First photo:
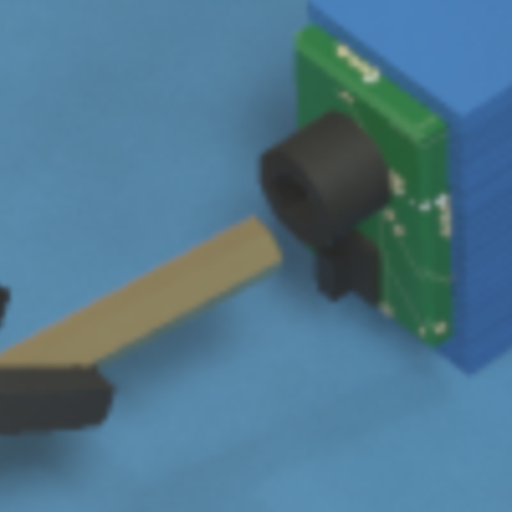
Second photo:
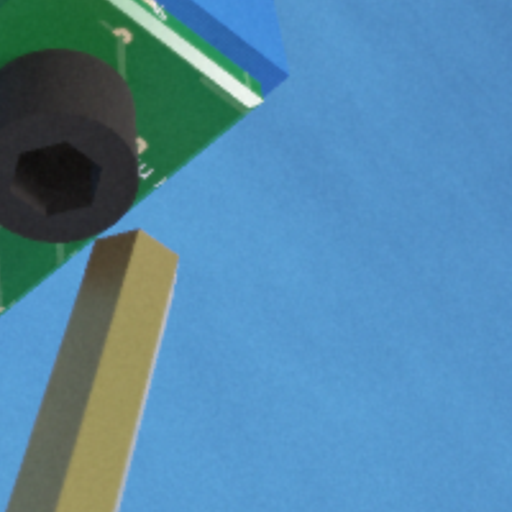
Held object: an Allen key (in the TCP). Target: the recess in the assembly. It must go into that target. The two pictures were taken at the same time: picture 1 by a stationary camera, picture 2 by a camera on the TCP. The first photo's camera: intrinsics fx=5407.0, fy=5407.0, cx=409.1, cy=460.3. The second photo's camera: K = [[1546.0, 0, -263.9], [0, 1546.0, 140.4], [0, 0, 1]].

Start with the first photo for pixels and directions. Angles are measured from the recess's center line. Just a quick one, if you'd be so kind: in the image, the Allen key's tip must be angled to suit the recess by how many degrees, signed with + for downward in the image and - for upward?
-4.0°

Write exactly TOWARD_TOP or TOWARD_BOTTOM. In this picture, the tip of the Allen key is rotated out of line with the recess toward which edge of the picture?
TOWARD_BOTTOM

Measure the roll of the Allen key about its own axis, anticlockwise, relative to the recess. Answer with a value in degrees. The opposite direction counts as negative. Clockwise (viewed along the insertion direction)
7.8

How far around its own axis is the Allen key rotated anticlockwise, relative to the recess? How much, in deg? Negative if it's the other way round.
7.8

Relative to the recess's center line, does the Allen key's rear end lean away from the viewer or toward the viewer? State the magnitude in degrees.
Away, 11.1°

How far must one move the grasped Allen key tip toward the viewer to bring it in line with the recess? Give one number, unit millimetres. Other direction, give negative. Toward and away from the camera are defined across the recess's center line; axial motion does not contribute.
-6

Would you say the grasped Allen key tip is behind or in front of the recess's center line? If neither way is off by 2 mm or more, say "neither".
In front

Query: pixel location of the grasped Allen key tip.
(269, 242)

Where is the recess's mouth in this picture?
(293, 199)

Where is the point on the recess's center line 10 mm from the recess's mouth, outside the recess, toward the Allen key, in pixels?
(234, 237)

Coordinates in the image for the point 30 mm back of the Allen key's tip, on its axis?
(63, 353)

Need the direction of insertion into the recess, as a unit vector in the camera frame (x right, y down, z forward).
[0.75, -0.50, 0.44]

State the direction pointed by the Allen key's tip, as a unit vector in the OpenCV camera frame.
[0.84, -0.47, 0.26]

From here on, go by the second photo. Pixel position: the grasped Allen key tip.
(135, 262)

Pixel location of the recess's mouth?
(55, 179)

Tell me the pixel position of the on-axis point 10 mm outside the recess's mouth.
(55, 250)

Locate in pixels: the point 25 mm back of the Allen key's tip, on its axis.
(75, 469)

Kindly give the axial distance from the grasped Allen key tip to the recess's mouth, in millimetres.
9 mm

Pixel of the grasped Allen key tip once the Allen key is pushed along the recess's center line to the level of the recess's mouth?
(131, 196)

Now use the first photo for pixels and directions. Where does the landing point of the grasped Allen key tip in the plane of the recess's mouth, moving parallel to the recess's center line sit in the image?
(324, 206)
